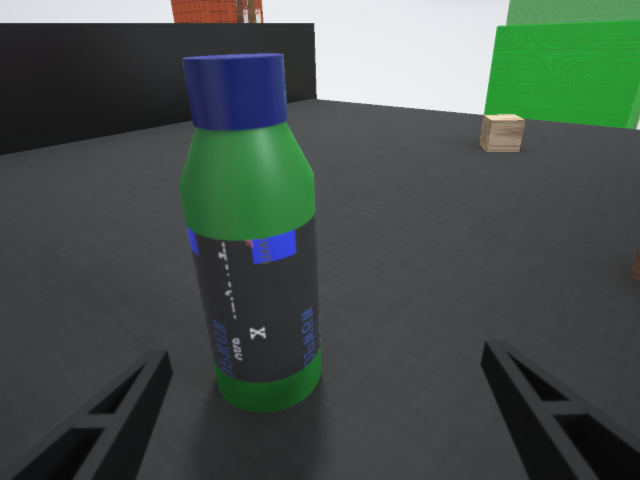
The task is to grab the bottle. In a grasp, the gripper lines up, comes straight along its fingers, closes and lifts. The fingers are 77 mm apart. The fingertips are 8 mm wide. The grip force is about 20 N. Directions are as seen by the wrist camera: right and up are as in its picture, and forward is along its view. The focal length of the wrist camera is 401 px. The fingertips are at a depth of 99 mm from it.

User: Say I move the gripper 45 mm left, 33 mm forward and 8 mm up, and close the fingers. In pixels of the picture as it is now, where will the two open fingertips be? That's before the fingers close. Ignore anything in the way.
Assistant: (71, 307) and (304, 300)

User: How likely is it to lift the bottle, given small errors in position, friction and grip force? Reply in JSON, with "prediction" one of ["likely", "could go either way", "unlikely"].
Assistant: {"prediction": "unlikely"}

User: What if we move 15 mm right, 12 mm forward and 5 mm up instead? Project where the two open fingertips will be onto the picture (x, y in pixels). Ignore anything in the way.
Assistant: (239, 331) and (518, 323)

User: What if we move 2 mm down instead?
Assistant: (170, 369) and (482, 360)
